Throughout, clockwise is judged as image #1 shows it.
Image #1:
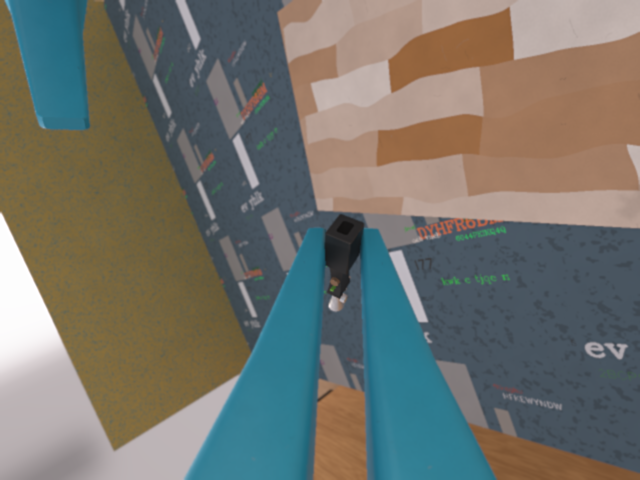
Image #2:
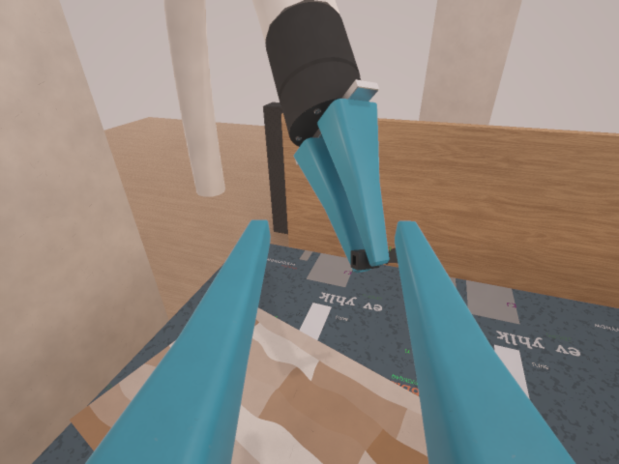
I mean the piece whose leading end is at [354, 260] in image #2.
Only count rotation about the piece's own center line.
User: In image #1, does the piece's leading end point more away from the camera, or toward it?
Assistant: Toward

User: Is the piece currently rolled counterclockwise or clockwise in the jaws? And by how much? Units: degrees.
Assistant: Clockwise, 26°
